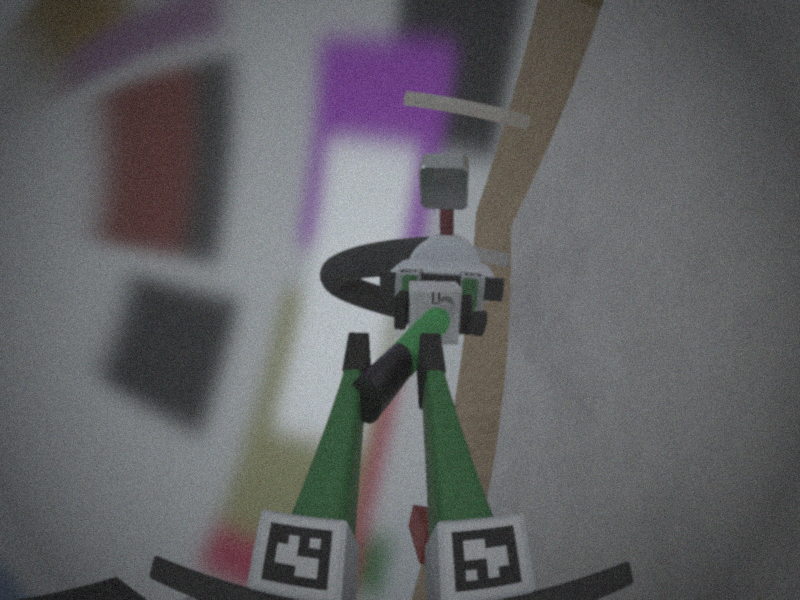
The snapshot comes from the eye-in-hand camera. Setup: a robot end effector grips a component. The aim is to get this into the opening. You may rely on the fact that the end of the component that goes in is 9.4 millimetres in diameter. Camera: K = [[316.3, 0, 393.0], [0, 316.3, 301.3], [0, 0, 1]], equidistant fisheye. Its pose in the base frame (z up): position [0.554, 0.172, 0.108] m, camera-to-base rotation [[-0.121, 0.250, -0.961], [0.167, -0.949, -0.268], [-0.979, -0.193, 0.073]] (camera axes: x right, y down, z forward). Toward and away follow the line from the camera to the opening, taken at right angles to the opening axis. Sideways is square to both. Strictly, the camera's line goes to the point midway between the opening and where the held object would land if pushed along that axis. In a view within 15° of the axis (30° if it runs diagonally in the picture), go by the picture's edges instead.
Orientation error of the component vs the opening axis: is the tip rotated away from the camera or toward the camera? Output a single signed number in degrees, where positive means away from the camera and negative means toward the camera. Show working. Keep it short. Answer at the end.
Tip at (445, 310)
50 mm back along its center line: (414, 346)
If it were straight, that would be at (465, 350)
The difference has a component of 23.2 px toward the camera
At about 2.47 px/mm, that's 23.2 / 2.47 = 9.4 mm
Its tail end leans asin(9.4 / 50) = 11° that way, so its tip points away from the camera
Answer: 11

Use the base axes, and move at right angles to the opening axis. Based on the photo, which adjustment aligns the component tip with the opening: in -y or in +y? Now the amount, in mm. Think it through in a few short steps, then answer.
Move right ≈ 1.3 mm, along [-0.09, 0.62, -0.78]
Move away from the camera ≈ 0.4 mm, along [-0.07, -0.78, -0.62]
y: 1.3 × 0.62 + 0.4 × -0.78 = 0.5 mm
Answer: +y, 0.5 mm

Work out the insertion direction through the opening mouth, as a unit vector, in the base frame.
[-0.99, 0.00, 0.12]

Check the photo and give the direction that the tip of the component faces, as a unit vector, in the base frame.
[-0.96, 0.05, -0.26]

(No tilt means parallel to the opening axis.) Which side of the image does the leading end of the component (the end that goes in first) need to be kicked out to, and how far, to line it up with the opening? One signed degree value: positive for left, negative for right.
19°

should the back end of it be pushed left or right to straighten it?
right
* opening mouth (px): (445, 304)
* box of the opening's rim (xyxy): [436, 296, 454, 313]
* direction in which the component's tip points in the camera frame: [0.38, -0.24, 0.89]
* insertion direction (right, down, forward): [0.01, -0.27, 0.96]
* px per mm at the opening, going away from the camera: 1.8
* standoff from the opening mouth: 8.9 mm
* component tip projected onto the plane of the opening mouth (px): (443, 305)
